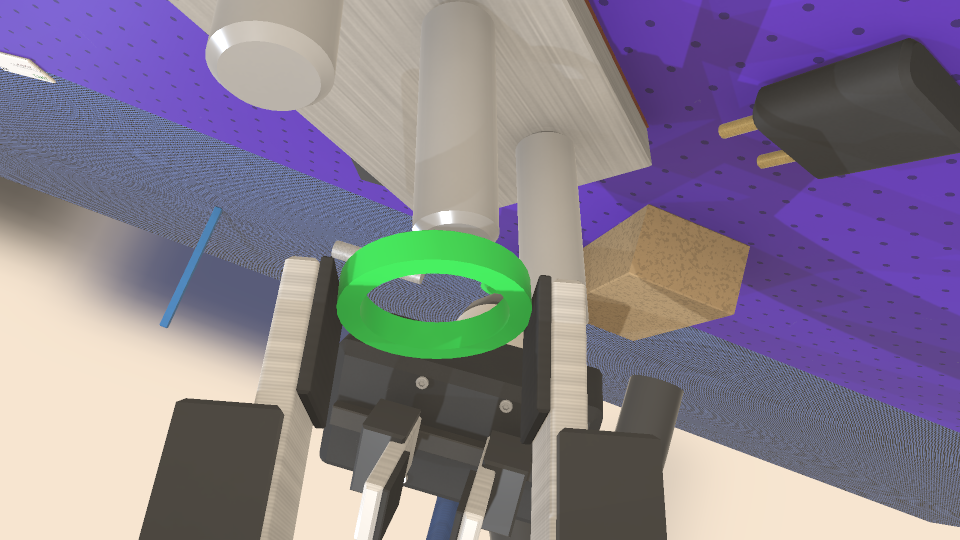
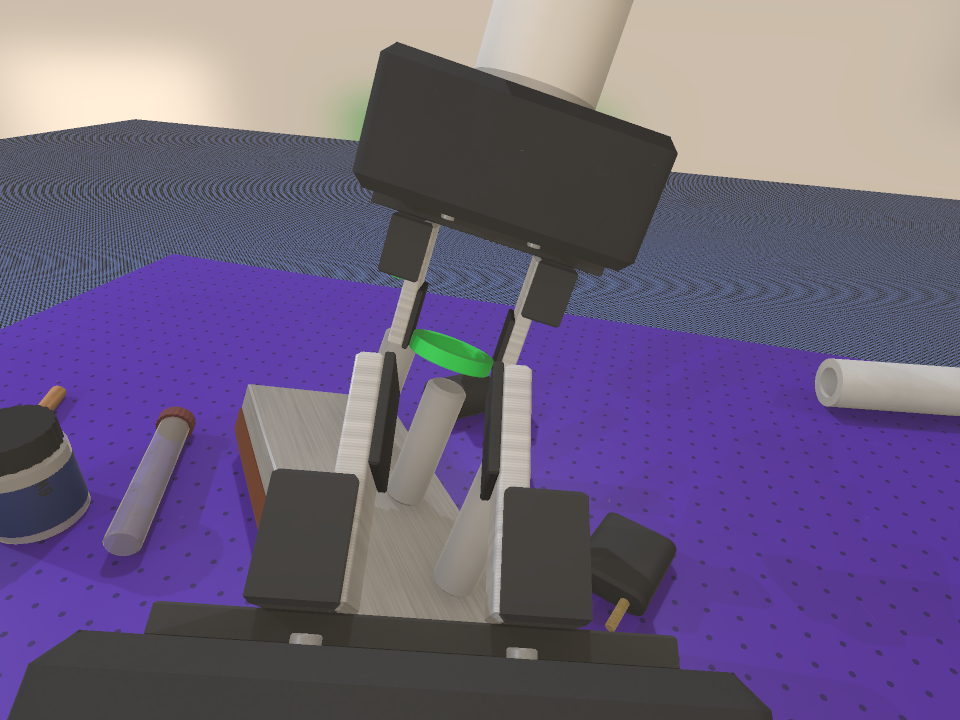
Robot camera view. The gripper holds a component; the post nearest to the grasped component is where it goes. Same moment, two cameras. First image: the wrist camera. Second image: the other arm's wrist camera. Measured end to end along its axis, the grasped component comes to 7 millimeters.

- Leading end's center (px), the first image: (435, 286)
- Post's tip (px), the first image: (455, 241)
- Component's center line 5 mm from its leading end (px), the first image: (435, 307)
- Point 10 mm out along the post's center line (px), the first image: (455, 284)
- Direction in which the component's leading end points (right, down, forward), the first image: [-0.02, -0.83, 0.56]
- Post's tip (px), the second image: (448, 385)
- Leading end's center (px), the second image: (449, 359)
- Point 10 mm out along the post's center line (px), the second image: (456, 365)
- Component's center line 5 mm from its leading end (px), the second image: (453, 349)
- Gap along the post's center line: 11 mm
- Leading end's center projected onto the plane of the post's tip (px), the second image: (440, 381)
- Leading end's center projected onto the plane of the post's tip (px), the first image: (437, 237)
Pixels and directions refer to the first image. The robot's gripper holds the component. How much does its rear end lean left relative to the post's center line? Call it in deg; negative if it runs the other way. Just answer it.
0
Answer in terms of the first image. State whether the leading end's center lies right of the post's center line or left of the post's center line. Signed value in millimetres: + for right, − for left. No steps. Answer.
-4
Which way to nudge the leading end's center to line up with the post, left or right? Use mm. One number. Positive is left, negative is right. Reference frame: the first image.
-4
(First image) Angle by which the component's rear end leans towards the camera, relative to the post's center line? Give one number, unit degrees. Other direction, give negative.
7
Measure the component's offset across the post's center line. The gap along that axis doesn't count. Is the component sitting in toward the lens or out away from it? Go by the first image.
in
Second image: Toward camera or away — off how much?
1 mm away from the camera.
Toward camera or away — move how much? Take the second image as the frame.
1 mm toward the camera.
